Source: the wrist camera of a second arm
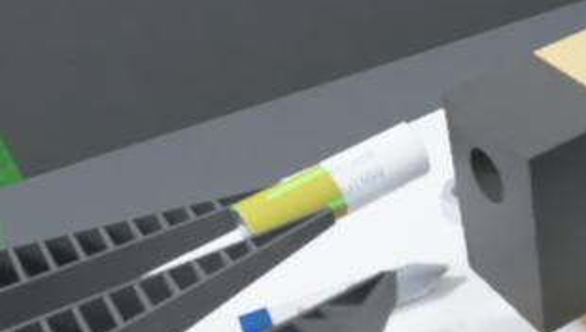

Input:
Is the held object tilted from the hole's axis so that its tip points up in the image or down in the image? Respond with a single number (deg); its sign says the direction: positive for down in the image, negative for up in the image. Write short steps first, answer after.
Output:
Tip at (415, 149)
50 mm back along its center line: (297, 208)
If it were straight, that would be at (294, 203)
The difference has a component of 5.8 px down in the image
At about 2.86 px/mm, that's 5.8 / 2.86 = 2.0 mm
Its back end leans asin(2.0 / 50) = 2° that way, so its tip points up in the image
Final answer: -2

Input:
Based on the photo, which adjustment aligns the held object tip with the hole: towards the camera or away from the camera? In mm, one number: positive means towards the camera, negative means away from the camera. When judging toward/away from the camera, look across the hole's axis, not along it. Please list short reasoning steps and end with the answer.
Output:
Tip at (415, 149), hole at (486, 176)
Gap along the axis ≈ 7.0 mm
Pushed straight in, it lands at (431, 142)
Its miss has a component of 35.5 px away from the camera
Scale that way ≈ 1.05 px/mm
Offset = 35.5 / 1.05 = 33.8 mm
Final answer: +33.8

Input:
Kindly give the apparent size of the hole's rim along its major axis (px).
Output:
62

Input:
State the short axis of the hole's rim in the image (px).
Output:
24

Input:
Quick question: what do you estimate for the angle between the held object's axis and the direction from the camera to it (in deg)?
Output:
69
